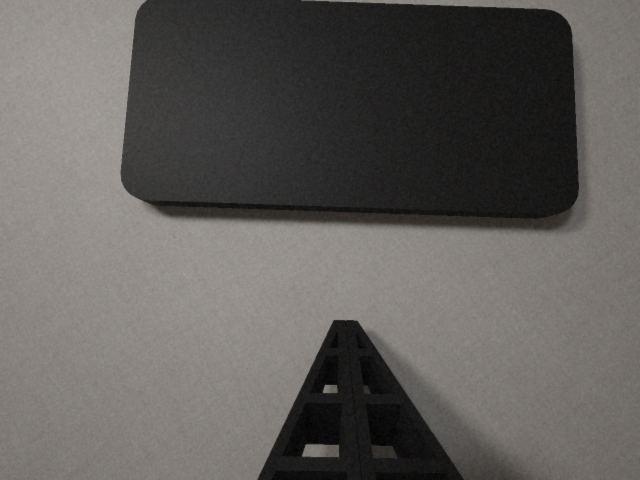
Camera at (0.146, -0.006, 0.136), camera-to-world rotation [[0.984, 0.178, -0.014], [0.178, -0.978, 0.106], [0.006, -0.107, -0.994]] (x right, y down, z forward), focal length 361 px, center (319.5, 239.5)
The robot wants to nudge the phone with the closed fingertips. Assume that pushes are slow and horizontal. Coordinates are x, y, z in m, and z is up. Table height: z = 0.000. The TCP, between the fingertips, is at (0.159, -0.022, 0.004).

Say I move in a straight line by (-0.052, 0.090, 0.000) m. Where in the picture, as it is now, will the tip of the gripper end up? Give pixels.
(252, 70)

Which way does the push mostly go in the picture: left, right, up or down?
up

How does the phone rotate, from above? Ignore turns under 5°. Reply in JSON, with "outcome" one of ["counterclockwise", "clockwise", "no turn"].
{"outcome": "clockwise"}
